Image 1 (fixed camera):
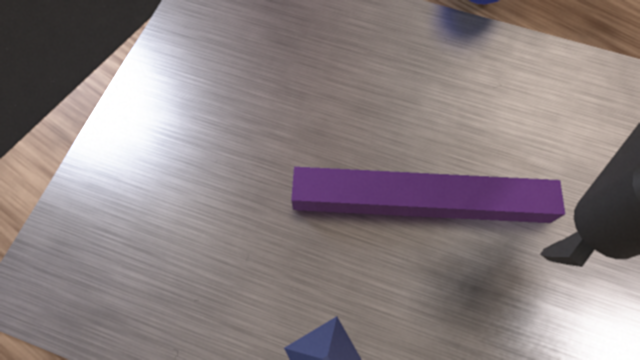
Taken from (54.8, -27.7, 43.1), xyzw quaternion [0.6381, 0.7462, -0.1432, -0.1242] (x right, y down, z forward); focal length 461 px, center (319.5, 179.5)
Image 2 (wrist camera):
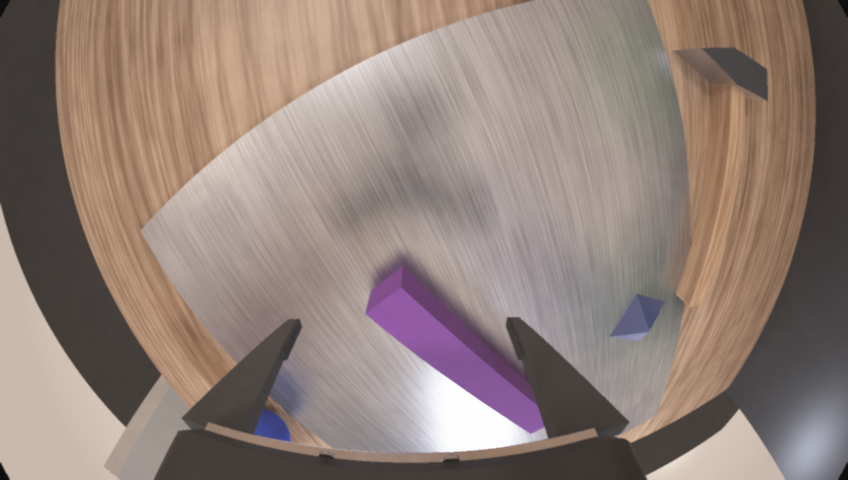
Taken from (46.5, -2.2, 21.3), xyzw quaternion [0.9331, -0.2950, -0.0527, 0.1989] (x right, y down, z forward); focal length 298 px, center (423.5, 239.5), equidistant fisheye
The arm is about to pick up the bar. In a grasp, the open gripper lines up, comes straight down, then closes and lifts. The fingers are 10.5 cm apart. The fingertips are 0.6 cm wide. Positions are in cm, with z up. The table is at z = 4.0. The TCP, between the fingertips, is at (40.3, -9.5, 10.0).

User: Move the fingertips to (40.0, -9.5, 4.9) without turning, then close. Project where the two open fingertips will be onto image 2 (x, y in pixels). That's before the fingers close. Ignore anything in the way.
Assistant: (323, 276) and (483, 274)

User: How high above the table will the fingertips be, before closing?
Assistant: 0.9 cm

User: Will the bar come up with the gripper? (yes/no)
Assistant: no
